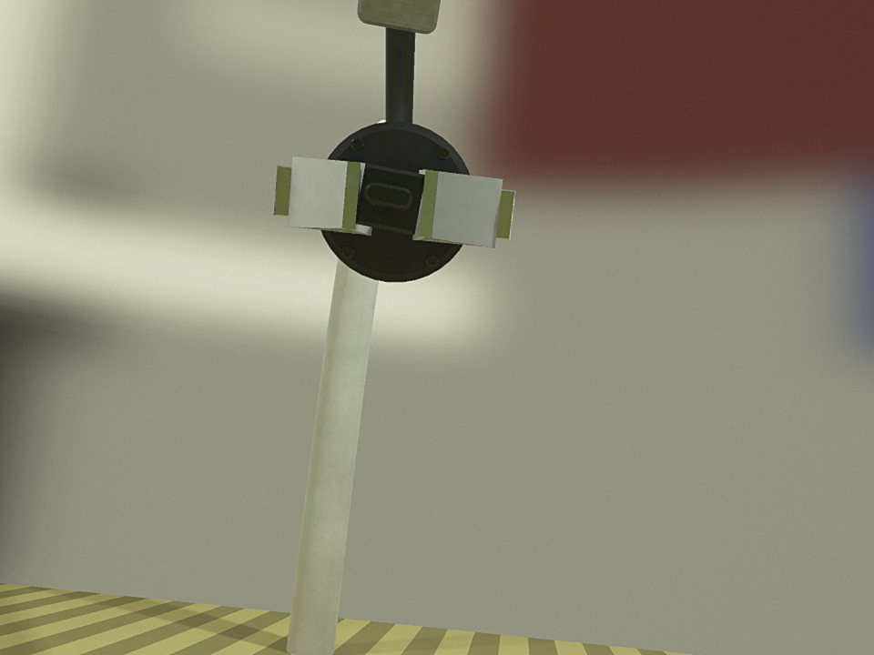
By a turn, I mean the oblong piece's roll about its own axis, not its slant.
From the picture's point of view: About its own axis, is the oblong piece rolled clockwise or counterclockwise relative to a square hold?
Clockwise
